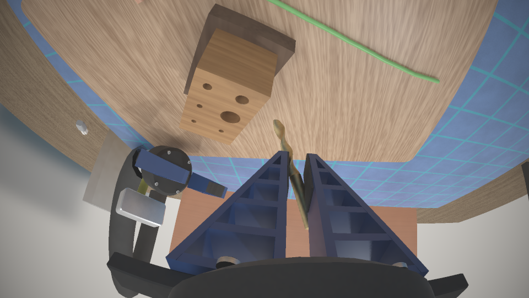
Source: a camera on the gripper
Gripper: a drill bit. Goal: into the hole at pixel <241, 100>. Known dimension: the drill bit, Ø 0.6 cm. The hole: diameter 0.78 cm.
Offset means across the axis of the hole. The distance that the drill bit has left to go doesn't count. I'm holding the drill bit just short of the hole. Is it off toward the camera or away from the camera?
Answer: It's off away from the camera.
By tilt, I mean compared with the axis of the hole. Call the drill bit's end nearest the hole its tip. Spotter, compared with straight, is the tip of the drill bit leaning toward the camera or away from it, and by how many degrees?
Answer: Away from the camera, 5.5°
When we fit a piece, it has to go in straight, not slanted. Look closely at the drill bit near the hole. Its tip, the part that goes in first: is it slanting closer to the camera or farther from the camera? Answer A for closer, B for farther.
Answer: B
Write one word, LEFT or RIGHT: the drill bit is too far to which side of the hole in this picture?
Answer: RIGHT
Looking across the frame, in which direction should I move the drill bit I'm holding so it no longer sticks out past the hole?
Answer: To the left.
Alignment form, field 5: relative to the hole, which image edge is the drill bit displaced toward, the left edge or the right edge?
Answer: Right edge
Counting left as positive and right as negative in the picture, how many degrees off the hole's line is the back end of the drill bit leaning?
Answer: -21.3°
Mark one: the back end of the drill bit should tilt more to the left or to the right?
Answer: left
